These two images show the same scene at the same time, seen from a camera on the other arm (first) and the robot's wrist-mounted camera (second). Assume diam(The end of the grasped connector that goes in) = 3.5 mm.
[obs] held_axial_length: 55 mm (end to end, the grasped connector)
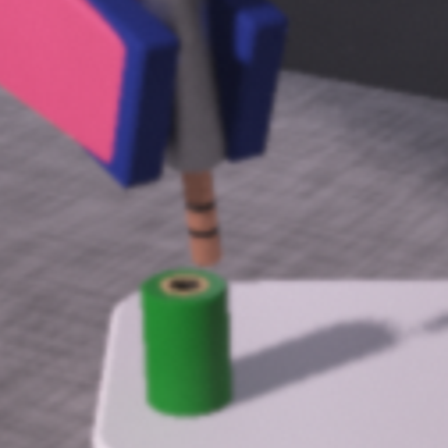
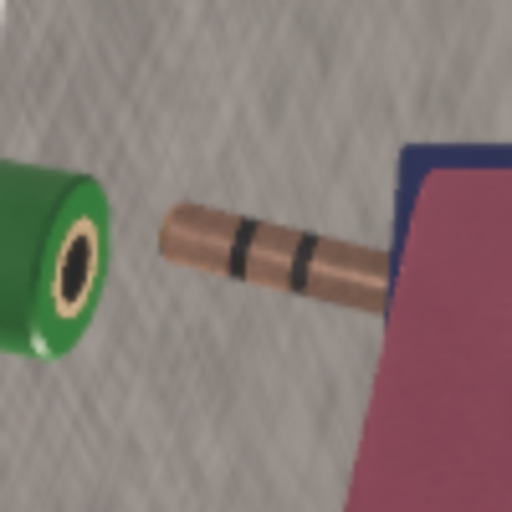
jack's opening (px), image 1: (184, 284)
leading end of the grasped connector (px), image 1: (207, 261)
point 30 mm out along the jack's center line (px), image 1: (174, 38)
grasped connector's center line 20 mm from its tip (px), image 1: (188, 109)
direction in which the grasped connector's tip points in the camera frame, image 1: [0.00, 0.79, 0.61]
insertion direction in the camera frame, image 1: [-0.05, 0.88, 0.48]
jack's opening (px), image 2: (75, 268)
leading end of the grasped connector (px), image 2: (165, 228)
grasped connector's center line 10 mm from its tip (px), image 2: (337, 272)
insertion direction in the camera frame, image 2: [-0.96, -0.13, 0.25]
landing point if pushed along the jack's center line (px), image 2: (100, 217)
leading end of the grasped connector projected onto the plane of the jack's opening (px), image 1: (209, 292)
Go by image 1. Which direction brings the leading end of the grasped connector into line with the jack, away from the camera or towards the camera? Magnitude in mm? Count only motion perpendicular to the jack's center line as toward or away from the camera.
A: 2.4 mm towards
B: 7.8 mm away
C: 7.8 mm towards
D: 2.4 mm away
D
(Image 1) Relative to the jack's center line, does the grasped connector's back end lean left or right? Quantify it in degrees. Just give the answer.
4 deg left
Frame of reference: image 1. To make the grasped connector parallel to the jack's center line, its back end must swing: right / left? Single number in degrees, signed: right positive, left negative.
4
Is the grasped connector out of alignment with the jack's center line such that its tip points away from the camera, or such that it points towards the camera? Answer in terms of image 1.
away
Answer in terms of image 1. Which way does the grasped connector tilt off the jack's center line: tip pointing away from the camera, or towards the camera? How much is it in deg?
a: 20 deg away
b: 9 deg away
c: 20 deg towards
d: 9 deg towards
b
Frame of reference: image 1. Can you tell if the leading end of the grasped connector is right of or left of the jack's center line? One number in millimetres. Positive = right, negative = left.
2.8
